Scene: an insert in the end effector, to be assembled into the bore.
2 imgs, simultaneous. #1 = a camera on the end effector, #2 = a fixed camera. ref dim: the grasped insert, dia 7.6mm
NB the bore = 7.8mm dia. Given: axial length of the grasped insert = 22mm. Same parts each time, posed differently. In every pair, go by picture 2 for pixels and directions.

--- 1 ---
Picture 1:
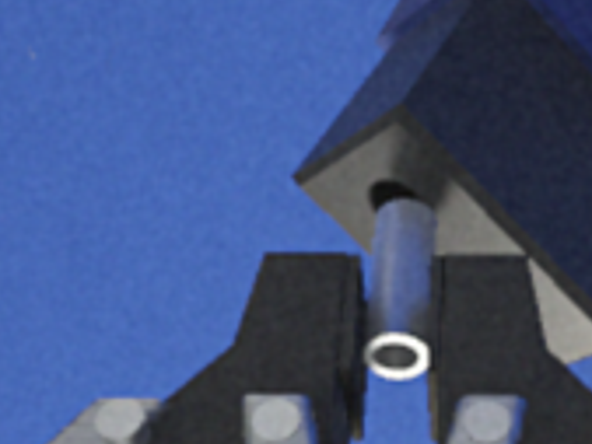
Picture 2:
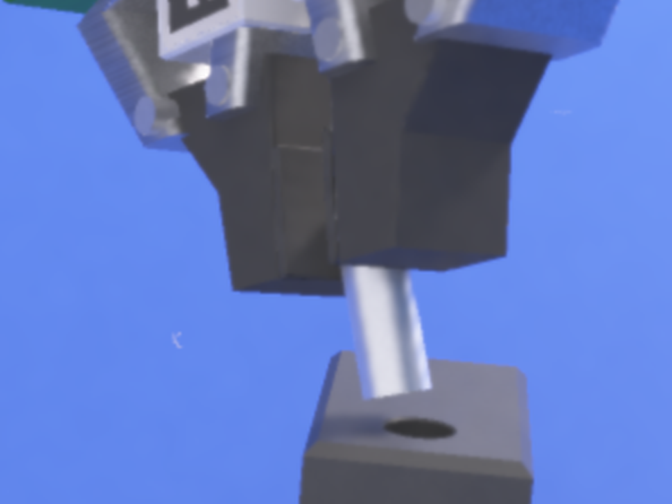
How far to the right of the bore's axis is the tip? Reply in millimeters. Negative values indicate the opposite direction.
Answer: -2.7

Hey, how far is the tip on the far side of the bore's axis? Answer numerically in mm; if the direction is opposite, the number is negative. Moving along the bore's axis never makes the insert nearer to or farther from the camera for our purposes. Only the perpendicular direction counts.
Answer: 1.6

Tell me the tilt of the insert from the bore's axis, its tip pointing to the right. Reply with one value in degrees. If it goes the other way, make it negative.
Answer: 15

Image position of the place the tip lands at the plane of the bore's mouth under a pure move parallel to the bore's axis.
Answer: (394, 421)

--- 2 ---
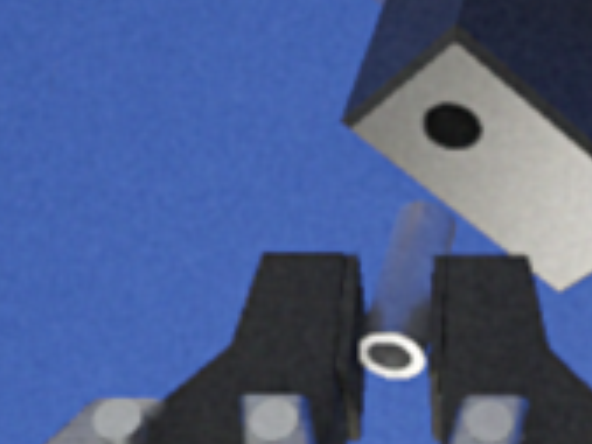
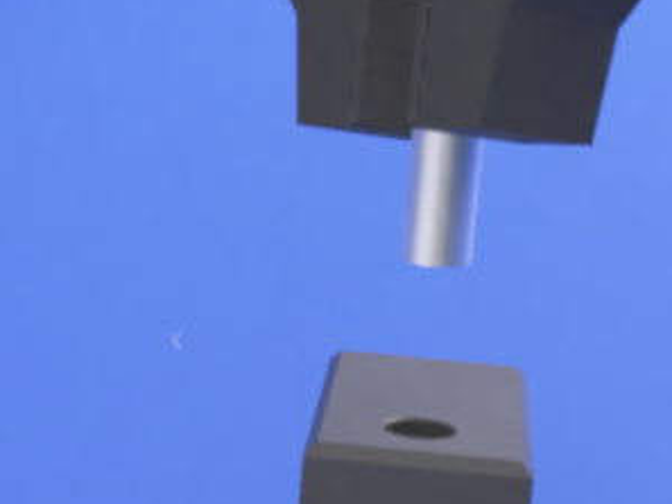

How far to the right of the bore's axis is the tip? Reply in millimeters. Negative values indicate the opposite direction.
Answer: 0.0

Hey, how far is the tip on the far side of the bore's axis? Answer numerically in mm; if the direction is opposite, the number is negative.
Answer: 0.1

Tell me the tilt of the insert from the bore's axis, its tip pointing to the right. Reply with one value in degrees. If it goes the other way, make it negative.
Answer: 0

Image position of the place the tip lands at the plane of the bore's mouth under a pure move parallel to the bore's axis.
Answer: (419, 427)
